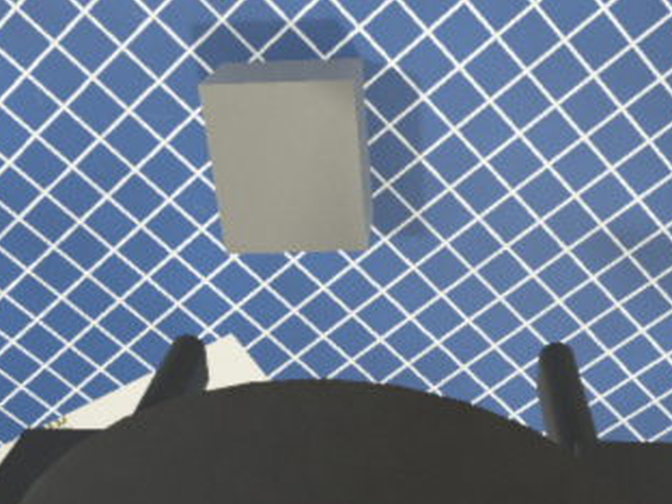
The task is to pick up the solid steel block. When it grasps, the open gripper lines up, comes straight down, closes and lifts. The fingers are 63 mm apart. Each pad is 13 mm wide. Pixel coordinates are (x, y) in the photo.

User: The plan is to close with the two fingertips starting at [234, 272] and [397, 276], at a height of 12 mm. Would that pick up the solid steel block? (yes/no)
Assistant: no
